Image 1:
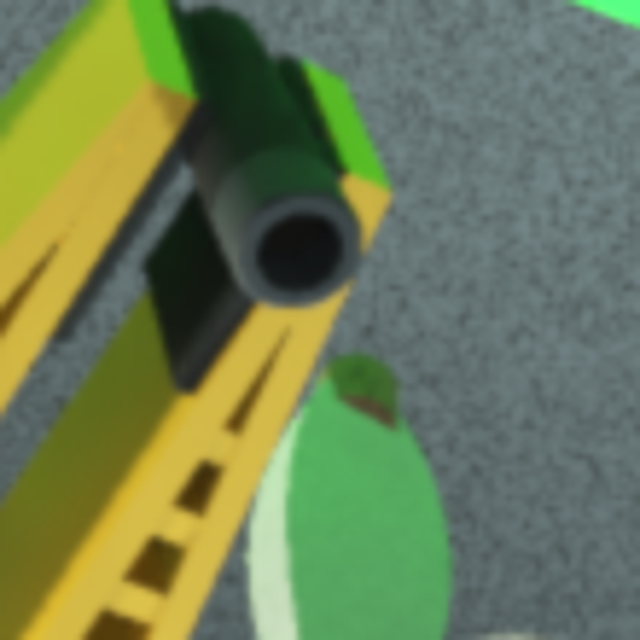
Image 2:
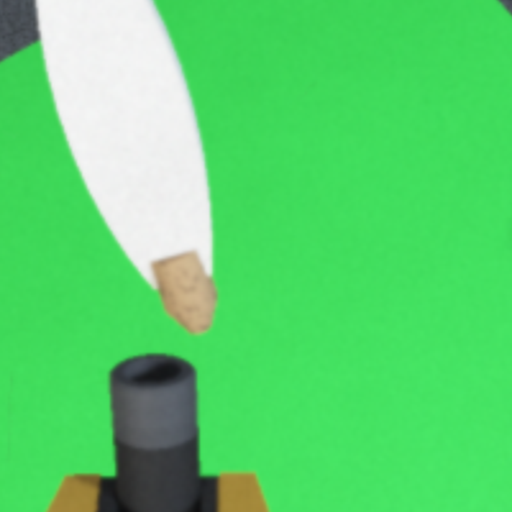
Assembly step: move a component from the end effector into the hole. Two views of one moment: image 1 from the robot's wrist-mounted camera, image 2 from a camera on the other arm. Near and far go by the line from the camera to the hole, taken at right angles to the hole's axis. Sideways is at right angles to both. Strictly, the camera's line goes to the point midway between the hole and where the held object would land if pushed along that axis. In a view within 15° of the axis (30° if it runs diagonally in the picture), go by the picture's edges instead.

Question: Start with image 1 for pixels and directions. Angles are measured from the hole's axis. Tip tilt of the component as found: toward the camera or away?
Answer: As found, the tip is tilted 9° away from the camera.

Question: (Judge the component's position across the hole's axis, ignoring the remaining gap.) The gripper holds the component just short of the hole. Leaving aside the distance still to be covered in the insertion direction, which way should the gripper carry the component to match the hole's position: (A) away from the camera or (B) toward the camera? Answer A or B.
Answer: B

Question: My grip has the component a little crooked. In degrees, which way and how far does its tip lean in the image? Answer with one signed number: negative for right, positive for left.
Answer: -13°

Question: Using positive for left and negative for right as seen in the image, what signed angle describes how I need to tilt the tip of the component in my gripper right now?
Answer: 13°
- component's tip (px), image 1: (358, 368)
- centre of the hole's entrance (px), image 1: (300, 252)
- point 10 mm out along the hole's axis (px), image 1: (337, 328)
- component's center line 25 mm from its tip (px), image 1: (349, 579)
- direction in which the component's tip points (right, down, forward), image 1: [-0.02, -0.42, 0.91]
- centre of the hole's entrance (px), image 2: (152, 370)
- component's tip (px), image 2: (200, 327)
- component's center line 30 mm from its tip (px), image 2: (98, 24)
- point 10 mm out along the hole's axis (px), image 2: (147, 274)
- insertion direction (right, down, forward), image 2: [0.01, 0.93, 0.36]
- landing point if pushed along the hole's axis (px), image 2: (202, 384)
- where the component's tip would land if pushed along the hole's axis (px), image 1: (335, 323)
